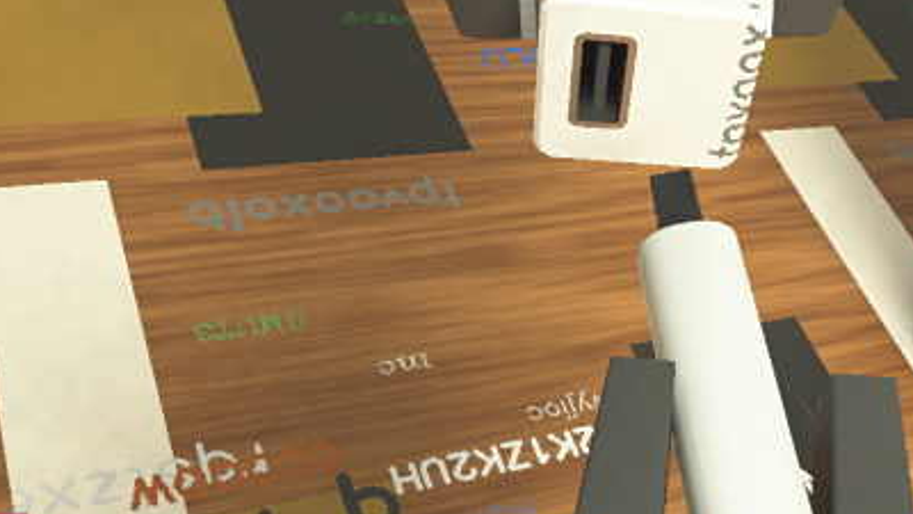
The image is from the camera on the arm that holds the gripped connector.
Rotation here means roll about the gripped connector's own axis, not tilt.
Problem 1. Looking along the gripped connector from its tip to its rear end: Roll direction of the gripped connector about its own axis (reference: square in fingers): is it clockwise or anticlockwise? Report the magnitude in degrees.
clockwise, 7.3°
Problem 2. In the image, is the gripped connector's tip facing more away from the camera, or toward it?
away
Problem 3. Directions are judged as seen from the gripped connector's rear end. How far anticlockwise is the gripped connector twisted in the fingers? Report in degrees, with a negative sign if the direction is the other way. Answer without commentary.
+7.3
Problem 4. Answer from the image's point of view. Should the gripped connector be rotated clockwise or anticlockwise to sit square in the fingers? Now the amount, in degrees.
clockwise, 7.3°
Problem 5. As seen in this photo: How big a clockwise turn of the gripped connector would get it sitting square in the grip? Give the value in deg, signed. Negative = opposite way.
+7.3
